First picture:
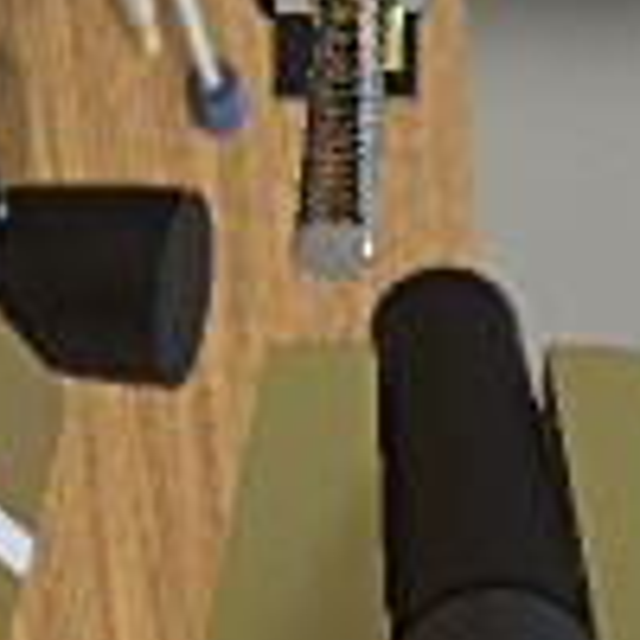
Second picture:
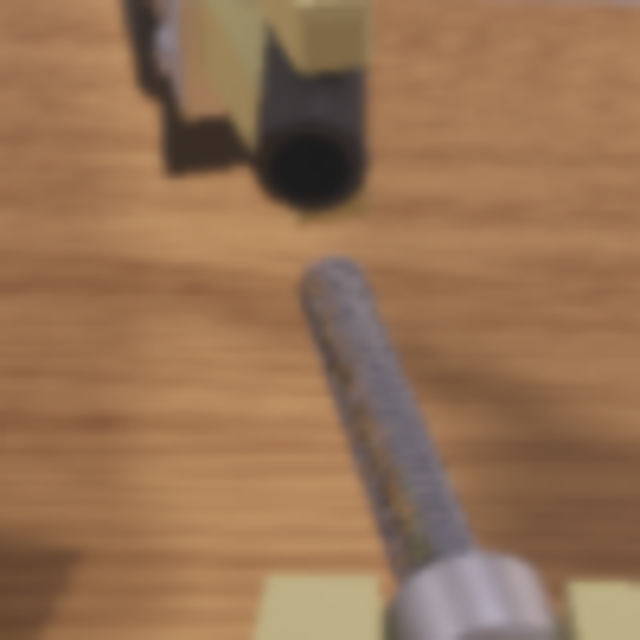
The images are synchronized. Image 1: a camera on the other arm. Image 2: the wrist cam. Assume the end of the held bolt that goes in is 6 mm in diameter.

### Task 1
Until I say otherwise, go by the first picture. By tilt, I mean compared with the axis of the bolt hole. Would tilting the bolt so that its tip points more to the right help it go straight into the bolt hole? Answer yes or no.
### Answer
yes
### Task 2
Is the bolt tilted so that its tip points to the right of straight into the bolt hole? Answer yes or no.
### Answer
no
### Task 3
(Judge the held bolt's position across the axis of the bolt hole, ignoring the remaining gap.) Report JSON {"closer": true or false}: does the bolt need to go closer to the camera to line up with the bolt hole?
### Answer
{"closer": false}
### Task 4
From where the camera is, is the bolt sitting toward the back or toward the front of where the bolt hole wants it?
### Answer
front
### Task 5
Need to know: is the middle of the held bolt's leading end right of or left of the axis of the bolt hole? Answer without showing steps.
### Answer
Left
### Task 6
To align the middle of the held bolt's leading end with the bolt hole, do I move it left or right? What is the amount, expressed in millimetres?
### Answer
7 mm right
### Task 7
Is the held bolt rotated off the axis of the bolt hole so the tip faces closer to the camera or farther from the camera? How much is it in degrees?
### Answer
14° farther
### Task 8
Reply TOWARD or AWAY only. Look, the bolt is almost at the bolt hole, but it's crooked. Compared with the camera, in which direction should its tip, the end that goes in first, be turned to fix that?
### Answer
TOWARD
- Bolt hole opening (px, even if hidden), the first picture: [442, 331]
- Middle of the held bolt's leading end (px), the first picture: [332, 253]
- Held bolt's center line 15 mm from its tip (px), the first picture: [345, 101]
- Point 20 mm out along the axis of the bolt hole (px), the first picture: [418, 167]
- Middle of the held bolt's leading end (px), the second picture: [330, 283]
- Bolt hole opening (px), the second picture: [309, 168]
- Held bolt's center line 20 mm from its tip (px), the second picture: [396, 458]
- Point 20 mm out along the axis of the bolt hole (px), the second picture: [301, 342]
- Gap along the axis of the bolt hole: 6 mm
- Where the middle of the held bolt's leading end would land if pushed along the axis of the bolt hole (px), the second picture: [331, 237]
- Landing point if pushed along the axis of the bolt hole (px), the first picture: [333, 305]
